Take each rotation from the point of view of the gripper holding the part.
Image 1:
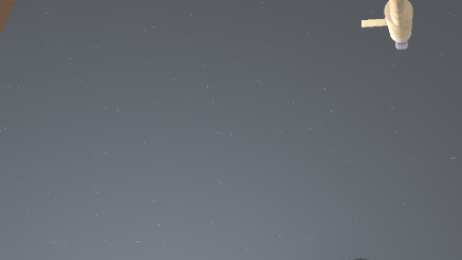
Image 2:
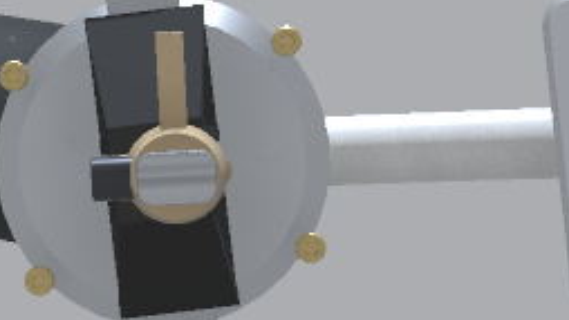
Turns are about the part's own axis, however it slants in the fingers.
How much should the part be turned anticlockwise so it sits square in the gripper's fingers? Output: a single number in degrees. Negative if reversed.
-4

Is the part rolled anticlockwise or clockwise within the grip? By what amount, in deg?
4 deg anticlockwise
